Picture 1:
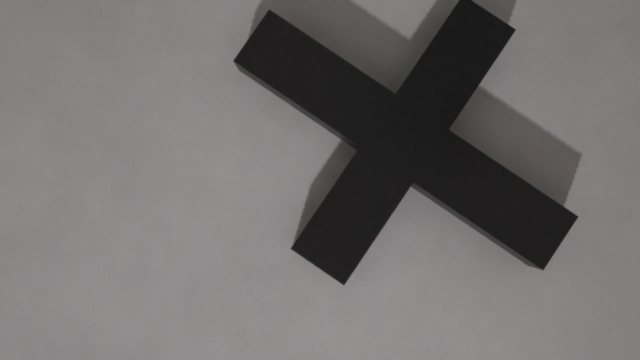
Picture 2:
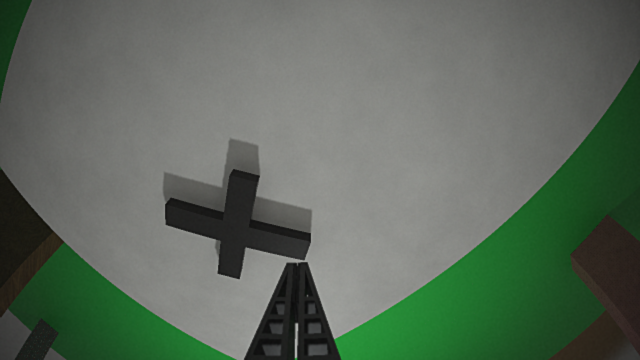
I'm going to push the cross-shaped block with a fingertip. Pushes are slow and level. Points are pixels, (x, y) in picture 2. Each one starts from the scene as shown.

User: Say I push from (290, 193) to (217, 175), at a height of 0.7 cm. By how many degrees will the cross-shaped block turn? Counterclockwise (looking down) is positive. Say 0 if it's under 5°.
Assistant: 31

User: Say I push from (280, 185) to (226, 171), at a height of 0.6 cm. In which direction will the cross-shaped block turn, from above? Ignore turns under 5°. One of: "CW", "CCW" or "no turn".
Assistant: CCW

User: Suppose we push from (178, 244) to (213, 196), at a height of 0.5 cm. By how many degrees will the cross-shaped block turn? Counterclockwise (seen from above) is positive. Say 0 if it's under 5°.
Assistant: -40

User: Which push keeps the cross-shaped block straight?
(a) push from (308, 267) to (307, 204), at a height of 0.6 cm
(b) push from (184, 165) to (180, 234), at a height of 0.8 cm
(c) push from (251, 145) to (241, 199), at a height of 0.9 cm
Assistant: (c)
